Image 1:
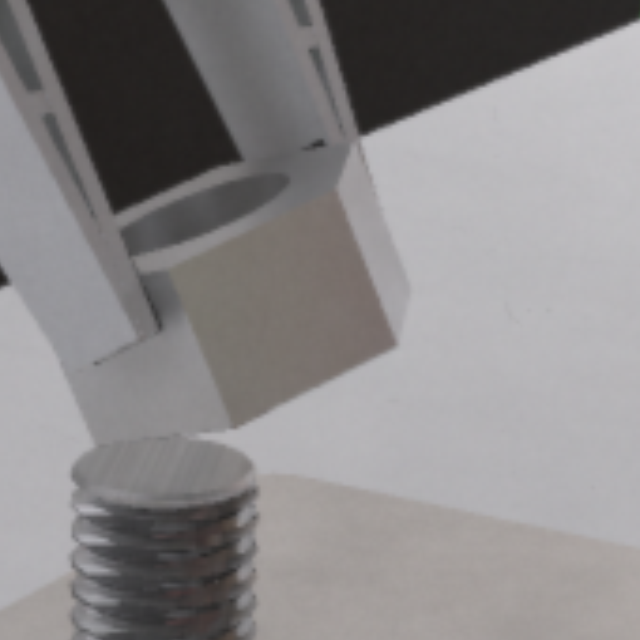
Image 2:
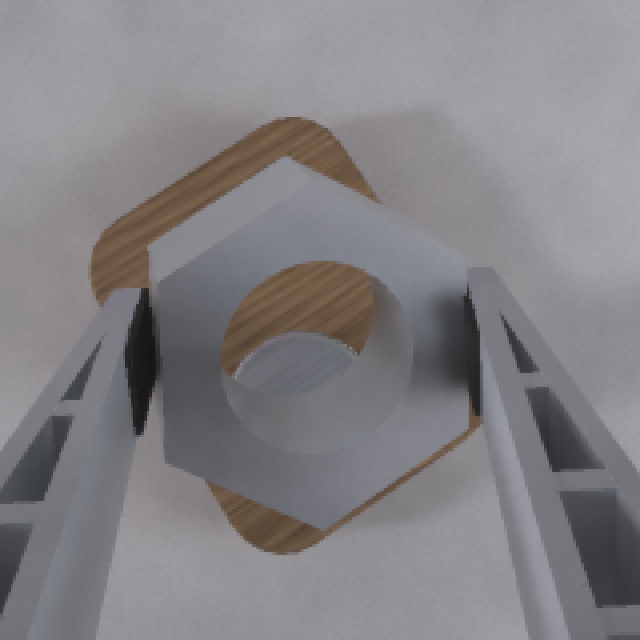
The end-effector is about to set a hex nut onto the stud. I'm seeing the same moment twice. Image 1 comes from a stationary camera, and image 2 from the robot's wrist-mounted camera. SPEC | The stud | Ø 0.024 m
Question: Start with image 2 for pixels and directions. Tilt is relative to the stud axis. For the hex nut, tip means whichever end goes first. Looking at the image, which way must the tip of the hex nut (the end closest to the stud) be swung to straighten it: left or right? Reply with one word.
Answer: right
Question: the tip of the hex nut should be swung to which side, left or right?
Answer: right
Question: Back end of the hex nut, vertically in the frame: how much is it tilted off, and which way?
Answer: 18°, down
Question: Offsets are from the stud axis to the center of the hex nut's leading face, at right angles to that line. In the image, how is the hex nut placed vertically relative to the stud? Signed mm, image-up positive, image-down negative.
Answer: +14 mm
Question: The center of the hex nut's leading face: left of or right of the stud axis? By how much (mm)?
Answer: Left, 1 mm
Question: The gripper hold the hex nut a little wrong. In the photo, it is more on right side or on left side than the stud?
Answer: Left side
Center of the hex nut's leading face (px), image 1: (257, 367)
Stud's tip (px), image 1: (164, 464)
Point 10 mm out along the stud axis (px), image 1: (165, 388)
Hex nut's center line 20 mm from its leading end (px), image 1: (196, 217)
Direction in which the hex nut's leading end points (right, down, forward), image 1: [0.33, 0.89, 0.31]
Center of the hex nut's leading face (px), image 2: (289, 311)
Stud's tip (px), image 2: (300, 410)
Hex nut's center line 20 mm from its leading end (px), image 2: (317, 357)
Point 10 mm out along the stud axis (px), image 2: (297, 414)
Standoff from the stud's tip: 16 mm
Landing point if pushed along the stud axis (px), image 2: (295, 314)
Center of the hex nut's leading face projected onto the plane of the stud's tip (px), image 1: (255, 489)
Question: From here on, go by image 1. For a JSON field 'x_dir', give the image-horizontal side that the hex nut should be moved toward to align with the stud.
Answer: left
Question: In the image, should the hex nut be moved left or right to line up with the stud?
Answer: Left
